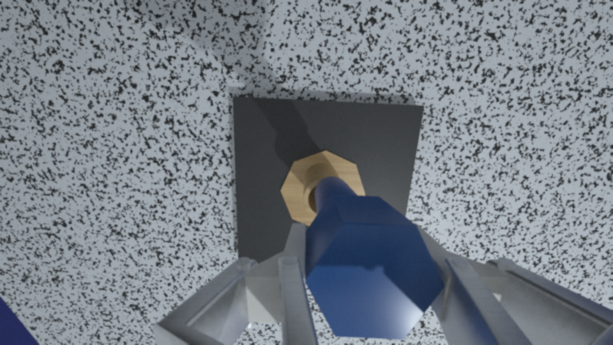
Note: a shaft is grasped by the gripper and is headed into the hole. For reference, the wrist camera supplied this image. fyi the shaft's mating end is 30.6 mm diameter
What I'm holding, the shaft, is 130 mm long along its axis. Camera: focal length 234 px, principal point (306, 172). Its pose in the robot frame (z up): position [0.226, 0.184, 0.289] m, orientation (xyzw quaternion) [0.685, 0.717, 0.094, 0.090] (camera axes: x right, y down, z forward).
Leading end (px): (332, 193)
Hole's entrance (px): (325, 199)
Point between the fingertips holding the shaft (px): (353, 240)
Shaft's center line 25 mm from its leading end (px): (335, 200)
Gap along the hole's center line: 9.6 mm
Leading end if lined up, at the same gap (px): (326, 203)
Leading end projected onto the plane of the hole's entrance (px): (331, 190)
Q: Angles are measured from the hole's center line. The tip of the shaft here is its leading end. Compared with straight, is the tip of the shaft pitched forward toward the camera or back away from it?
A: The tip is pitched back away from the camera.
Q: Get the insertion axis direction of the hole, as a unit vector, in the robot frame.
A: [0.00, 0.00, -1.00]
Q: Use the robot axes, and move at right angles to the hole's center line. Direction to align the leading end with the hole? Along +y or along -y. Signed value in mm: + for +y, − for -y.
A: -4.5
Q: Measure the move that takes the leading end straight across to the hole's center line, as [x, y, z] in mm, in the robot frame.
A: [9.6, -4.5, 0.0]
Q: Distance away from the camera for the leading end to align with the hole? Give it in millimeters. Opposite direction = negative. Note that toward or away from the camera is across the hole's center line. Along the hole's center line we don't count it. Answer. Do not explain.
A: 7.8
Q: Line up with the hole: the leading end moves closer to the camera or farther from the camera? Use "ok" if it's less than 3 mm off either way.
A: Farther
